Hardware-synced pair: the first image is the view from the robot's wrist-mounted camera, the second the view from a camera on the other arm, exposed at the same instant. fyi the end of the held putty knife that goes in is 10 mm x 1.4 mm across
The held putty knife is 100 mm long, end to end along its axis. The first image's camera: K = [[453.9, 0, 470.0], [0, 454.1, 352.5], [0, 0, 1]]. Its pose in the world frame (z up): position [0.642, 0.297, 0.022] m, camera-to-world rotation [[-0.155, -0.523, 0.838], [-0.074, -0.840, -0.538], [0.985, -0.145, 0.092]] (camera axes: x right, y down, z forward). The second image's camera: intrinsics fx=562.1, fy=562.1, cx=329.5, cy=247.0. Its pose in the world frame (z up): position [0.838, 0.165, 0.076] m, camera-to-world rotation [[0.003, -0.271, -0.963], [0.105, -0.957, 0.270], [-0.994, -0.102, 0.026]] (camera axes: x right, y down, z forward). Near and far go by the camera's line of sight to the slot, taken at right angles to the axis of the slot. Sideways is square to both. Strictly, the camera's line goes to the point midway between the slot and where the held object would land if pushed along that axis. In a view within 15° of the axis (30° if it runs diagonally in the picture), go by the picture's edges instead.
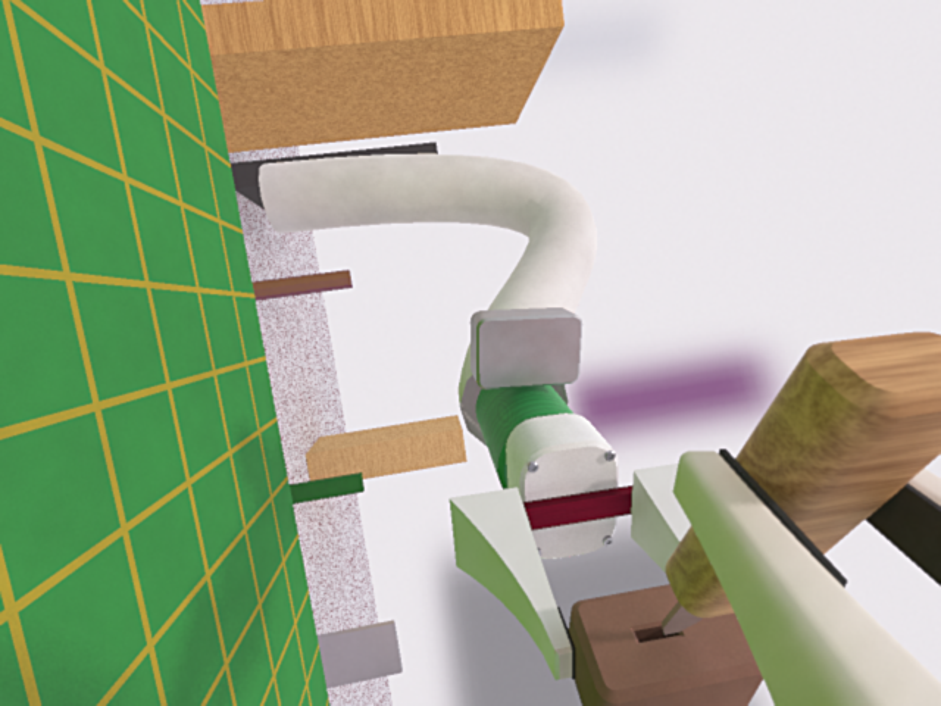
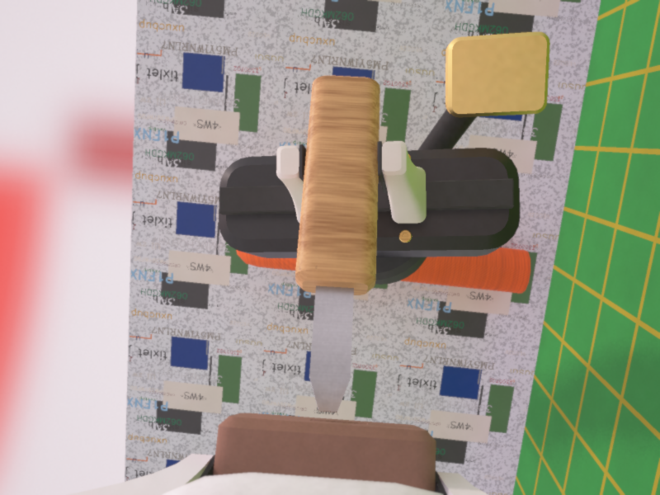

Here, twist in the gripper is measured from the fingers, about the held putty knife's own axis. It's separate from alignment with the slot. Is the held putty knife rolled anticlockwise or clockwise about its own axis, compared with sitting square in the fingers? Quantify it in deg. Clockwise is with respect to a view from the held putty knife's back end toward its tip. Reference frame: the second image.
9° anticlockwise

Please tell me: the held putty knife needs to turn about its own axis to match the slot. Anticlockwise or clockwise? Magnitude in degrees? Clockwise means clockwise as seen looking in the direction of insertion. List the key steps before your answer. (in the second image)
Across its tip, its midline runs from [318, 410] to [337, 412]
Matched to the slot, that would run from [318, 410] to [337, 412]
So it's rolled about 0°
Answer: 0°

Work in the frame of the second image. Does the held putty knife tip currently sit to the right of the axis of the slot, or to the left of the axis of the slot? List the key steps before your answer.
Tip at [327, 411], slot at [339, 421]
Gap along the axis ≈ 2.1 mm
Pushed straight in, it lands at [327, 420]
Its miss has a component of 11.9 px to the left
Scale that way ≈ 4.21 px/mm
Offset = 11.9 / 4.21 = 2.8 mm
Answer: left

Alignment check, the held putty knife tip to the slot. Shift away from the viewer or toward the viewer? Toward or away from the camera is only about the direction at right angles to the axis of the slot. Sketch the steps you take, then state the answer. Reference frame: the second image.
The second image: tip at [327, 411], slot at [339, 421]
The first image: tip at [671, 631], slot at [657, 631]
Let g be the gap along the axis, d the offset away from the second image's camera, and s the offset to the right in the second image
s ≈ -2.8 mm
In the second image it looks 2.2 mm out along the axis: 1.0 g + 0.05 d = 2.2
In the first image it looks 3.2 mm across the axis (right is positive): 0.67 d - 0.74 s = 3.2
Solving: g = 2.1 mm, d = 1.7 mm
Answer: toward

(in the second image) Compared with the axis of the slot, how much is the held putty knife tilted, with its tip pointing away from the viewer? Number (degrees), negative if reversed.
-11

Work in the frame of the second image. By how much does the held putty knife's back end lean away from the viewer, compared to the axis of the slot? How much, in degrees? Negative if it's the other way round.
+11

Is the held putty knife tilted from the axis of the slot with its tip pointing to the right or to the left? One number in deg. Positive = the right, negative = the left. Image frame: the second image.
+1
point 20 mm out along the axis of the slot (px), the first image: [670, 588]
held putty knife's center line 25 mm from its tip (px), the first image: [703, 595]
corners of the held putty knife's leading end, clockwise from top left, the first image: [663, 632], [678, 629], [679, 631], [664, 634]
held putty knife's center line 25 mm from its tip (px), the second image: [333, 312]
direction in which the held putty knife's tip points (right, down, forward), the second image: [-0.06, 0.90, -0.43]
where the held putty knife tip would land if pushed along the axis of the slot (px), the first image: [670, 636]
